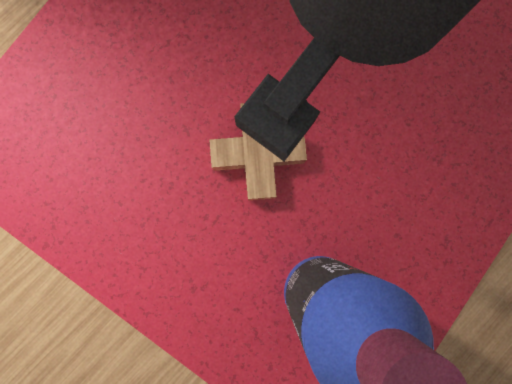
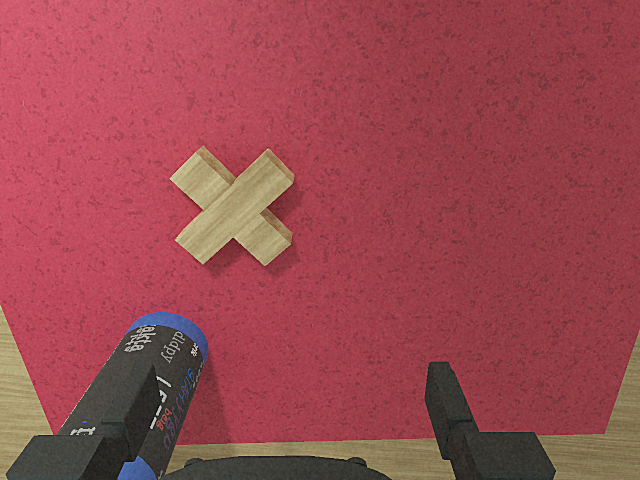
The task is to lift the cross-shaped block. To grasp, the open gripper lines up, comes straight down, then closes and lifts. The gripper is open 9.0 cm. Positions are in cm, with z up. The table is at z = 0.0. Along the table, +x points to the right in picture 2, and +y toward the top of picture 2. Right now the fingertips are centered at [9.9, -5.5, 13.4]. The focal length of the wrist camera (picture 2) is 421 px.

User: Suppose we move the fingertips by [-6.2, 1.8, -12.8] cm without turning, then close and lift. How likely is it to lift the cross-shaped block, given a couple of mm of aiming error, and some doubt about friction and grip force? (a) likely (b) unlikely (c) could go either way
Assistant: c
